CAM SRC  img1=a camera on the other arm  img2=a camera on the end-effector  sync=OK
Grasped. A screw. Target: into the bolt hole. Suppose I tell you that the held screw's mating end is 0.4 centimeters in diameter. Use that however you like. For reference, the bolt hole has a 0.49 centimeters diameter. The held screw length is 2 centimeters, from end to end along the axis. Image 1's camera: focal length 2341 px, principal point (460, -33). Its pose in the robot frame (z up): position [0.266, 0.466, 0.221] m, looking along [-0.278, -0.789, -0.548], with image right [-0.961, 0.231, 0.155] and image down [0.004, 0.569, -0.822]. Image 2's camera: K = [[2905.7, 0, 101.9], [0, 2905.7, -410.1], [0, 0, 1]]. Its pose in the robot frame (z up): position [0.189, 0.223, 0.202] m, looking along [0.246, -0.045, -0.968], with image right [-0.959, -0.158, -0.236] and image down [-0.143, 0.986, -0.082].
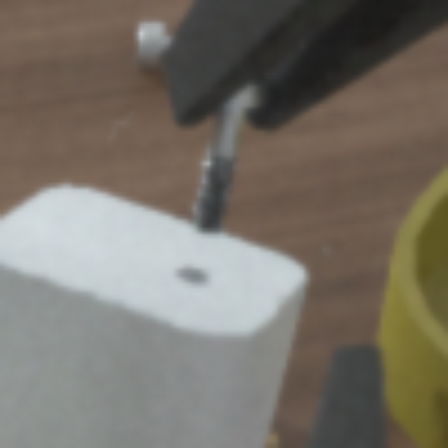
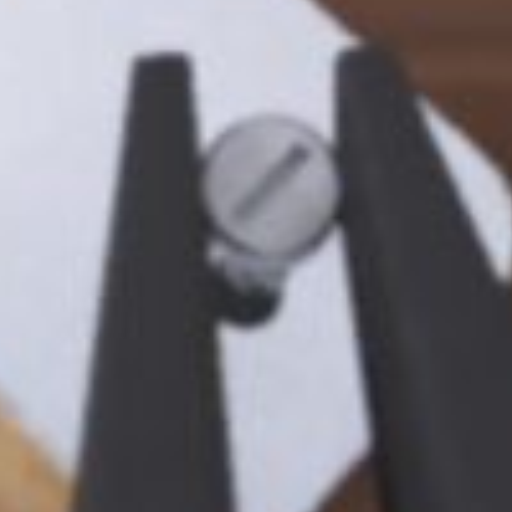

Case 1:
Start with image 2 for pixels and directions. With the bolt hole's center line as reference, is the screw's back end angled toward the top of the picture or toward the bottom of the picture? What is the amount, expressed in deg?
Up, 4°
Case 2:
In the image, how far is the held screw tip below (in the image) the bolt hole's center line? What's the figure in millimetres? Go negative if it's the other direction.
-1
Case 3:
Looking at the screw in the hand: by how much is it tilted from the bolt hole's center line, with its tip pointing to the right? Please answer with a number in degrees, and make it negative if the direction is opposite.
0
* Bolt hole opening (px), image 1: (195, 276)
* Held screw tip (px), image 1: (207, 229)
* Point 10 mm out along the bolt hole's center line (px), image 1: (213, 201)
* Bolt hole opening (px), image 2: (244, 288)
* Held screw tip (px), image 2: (257, 261)
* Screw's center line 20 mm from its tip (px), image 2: (271, 186)
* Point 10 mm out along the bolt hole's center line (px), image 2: (251, 269)
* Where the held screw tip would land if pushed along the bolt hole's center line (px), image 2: (253, 272)
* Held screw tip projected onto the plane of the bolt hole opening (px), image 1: (196, 273)
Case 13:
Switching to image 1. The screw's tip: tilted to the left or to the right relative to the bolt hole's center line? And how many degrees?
Right, 2°
